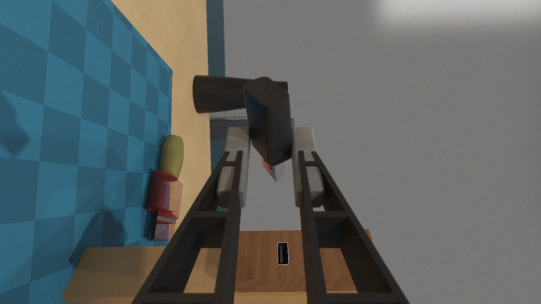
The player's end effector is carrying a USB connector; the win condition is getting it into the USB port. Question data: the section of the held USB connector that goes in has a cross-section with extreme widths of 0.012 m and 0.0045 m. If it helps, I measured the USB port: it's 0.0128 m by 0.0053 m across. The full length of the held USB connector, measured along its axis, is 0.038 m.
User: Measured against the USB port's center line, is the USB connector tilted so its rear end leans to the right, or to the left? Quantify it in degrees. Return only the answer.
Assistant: Left, 3 deg
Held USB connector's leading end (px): (273, 171)
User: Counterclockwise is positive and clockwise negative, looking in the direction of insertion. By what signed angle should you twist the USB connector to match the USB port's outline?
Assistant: -30°
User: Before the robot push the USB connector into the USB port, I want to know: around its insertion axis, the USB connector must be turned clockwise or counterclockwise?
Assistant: Clockwise
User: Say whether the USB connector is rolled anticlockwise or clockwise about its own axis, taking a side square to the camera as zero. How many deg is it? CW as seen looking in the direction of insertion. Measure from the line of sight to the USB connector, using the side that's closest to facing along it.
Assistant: Anticlockwise, 26 deg
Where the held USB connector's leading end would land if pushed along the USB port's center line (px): (276, 250)
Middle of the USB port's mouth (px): (282, 253)
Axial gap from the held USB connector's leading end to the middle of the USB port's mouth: 61.1 mm
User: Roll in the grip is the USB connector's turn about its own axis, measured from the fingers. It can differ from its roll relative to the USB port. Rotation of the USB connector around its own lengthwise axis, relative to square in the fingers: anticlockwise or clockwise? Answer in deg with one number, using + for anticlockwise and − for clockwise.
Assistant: 30
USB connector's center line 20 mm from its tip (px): (269, 134)
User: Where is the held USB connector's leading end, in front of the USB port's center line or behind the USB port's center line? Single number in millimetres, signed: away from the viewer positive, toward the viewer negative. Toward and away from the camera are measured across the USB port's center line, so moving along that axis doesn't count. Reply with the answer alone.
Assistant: 1.5
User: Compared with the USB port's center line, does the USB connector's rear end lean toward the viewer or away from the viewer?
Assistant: Toward
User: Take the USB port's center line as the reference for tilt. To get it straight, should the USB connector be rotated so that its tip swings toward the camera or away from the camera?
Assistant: Toward the camera
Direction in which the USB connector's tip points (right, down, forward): [0.08, 0.73, 0.68]
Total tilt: 4 deg
